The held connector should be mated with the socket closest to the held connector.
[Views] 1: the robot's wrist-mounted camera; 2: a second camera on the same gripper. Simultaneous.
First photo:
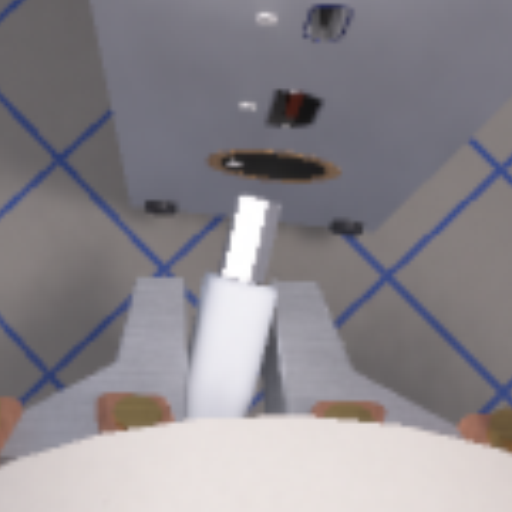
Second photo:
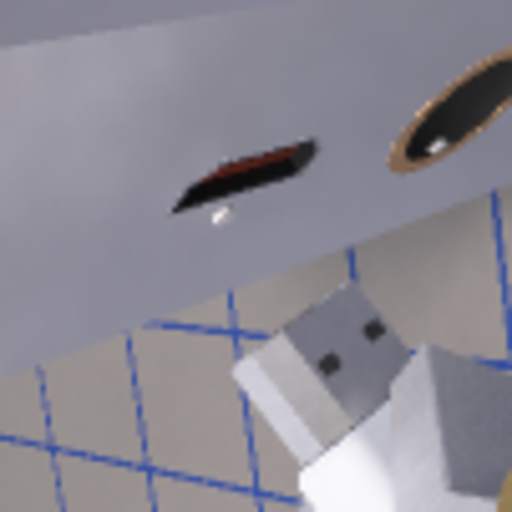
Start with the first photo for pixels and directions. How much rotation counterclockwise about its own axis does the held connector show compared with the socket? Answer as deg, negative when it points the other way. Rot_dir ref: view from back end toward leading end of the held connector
-2

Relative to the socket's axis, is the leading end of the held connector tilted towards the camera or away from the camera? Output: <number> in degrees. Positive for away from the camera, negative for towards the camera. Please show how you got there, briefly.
If it were straight, the held connector would be seen about 78° from end-on
It's seen about 87° from end-on
Its back end leans 87 - 78 = 9° away from the camera, so its leading end points towards the camera
Answer: -9

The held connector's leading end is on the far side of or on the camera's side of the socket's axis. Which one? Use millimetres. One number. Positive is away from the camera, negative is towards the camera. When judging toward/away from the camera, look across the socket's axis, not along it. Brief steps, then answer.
The first photo: leading end at (257, 201), socket at (294, 110)
The second photo: leading end at (300, 316), socket at (253, 172)
Let g be the gap along the axis, d the offset away from the first photo's camera, and s the offset to the right in the first photo
s ≈ -3.0 mm
In the first photo it looks 10.4 mm out along the axis: 0.96 g + 0.28 d = 10.4
In the second photo it looks -3.7 mm across the axis (right is positive): 0.73 d + 0.69 s = -3.7
Solving: g = 11.5 mm, d = -2.2 mm
Answer: -2.2

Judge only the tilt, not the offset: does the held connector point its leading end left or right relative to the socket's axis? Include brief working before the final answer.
Leading end at (257, 201)
20 mm back along its center line: (218, 374)
If it were straight, that would be at (238, 379)
The difference has a component of 21.4 px left
At about 9.07 px/mm, that's 21.4 / 9.07 = 2.4 mm
Its back end leans asin(2.4 / 20) = 7° that way, so its leading end points right
Answer: Right

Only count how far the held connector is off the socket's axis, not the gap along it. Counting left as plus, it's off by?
3.0 mm

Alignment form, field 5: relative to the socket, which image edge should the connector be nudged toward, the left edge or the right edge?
Right edge
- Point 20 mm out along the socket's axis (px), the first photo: (276, 281)
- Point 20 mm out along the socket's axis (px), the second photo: (404, 375)
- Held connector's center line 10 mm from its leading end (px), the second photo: (382, 421)
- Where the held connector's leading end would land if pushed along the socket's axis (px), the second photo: (217, 202)
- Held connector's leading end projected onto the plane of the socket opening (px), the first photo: (268, 102)
